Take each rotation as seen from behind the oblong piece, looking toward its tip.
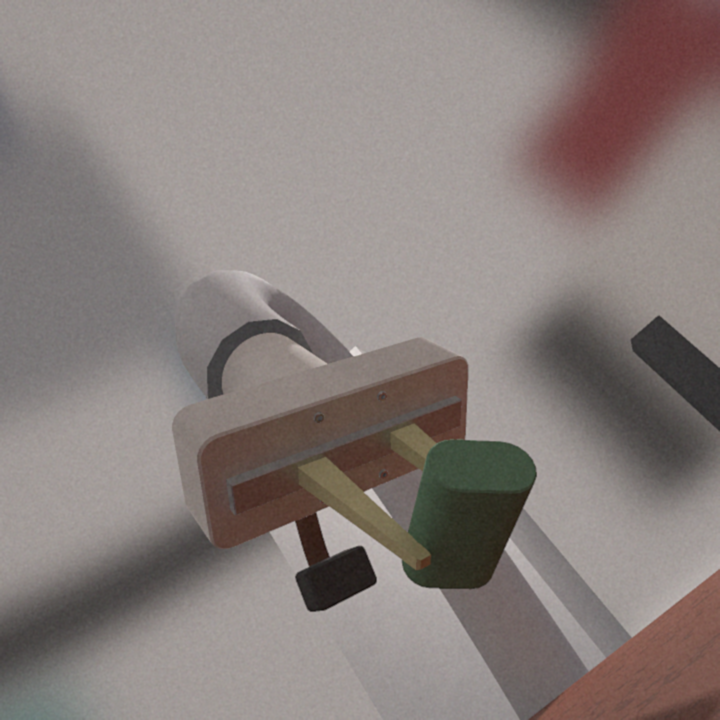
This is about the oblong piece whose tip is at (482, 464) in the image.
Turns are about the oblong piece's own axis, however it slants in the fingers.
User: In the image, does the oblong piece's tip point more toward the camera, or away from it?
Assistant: Toward
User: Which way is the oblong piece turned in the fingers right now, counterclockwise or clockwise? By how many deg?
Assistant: Counterclockwise, 31 degrees
